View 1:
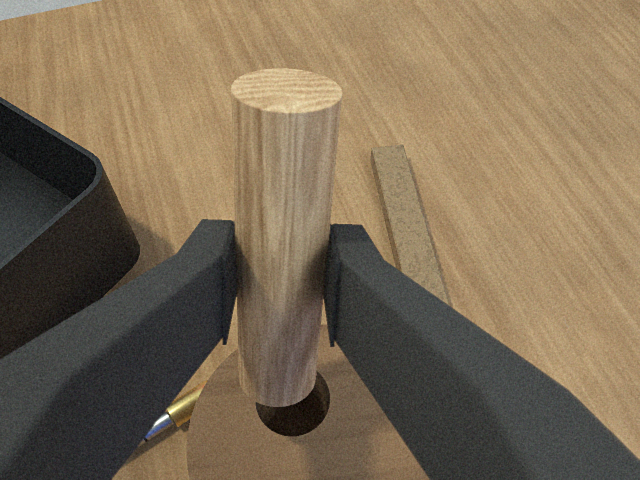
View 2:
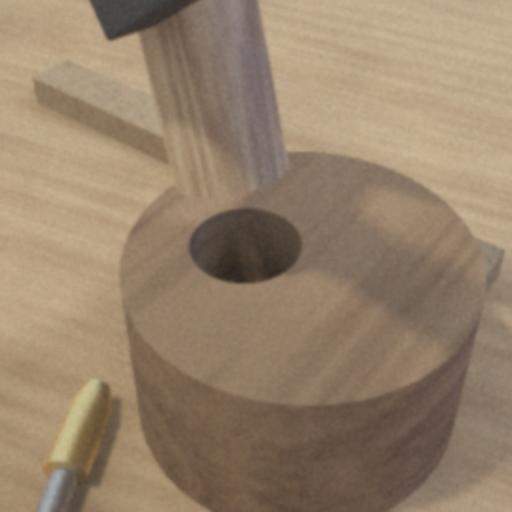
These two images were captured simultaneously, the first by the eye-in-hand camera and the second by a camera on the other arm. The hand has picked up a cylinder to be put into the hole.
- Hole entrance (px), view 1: [292, 398]
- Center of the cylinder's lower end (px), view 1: [277, 375]
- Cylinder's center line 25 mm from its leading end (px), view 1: [279, 319]
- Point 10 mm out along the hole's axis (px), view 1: [291, 388]
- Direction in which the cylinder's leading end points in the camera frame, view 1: [-0.06, 0.80, 0.60]
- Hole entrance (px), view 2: [245, 244]
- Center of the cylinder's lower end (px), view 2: [232, 174]
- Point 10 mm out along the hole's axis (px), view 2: [245, 211]
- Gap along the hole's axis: 22.7 mm
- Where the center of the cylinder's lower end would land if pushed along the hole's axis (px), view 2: [234, 252]
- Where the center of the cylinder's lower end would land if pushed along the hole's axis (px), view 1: [281, 398]
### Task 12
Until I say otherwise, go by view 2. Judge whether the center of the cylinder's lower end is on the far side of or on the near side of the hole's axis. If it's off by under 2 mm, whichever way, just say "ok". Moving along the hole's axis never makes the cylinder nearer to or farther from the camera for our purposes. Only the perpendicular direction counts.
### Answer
Near side
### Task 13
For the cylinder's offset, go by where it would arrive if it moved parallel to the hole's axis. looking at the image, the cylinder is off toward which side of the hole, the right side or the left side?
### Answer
the left side
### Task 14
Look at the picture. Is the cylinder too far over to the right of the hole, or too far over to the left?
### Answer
left
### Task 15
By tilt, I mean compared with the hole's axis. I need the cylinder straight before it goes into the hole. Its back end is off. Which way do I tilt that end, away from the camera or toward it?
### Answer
Toward the camera.
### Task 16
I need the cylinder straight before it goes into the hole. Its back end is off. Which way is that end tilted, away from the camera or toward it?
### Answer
Away from the camera.
